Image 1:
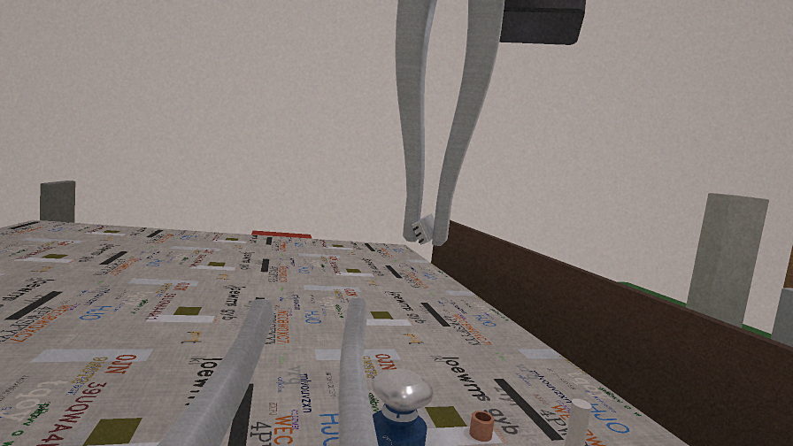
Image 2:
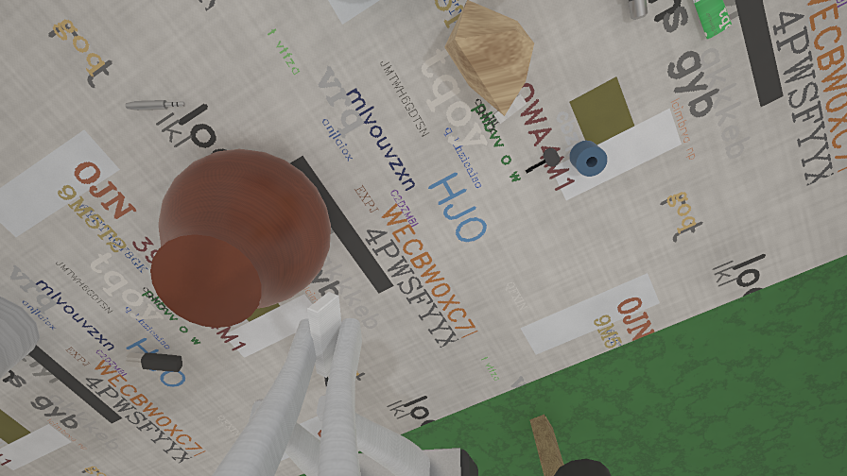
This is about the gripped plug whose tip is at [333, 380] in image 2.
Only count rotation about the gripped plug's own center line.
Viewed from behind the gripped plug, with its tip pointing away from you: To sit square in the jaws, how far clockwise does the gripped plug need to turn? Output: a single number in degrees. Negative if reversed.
-30

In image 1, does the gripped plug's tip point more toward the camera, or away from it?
toward

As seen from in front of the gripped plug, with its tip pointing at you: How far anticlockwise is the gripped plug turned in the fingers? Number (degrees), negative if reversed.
30
